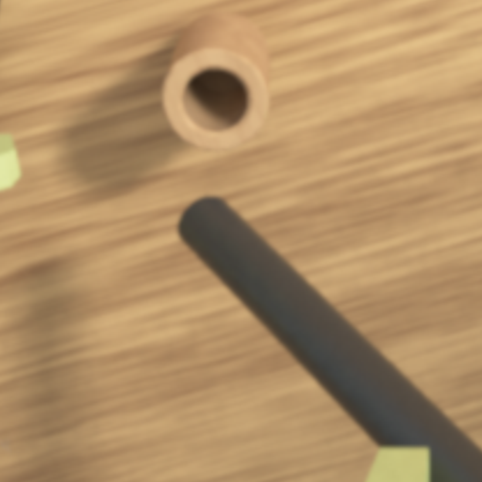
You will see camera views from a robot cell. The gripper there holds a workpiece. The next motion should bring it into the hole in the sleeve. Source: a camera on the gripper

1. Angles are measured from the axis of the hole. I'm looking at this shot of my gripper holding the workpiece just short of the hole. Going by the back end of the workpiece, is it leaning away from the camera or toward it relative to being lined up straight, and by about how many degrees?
Away from the camera, 9.9°
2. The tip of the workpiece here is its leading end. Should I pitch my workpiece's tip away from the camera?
Yes.
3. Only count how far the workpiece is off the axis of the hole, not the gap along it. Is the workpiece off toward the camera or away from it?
away
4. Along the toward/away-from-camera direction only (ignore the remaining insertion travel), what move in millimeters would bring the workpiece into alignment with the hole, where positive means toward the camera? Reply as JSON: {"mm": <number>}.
{"mm": 13.3}
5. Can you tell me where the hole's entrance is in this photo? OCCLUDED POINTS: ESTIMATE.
(215, 101)
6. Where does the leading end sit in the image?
(204, 221)
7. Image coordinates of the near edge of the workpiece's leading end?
(210, 195)
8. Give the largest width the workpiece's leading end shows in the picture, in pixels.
60
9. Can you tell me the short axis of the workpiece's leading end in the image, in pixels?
44
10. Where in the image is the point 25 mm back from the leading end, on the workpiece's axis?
(304, 322)
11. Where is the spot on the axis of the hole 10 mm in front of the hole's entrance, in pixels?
(212, 119)
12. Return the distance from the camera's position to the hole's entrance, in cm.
19.1 cm
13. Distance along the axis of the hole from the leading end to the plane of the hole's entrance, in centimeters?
Unclear when looking along the axis: roughly 0.00 to 1.80 cm. A side view would settle it.
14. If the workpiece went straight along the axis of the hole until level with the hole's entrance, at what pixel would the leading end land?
(208, 194)
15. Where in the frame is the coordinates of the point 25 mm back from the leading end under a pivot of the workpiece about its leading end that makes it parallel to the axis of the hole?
(193, 291)
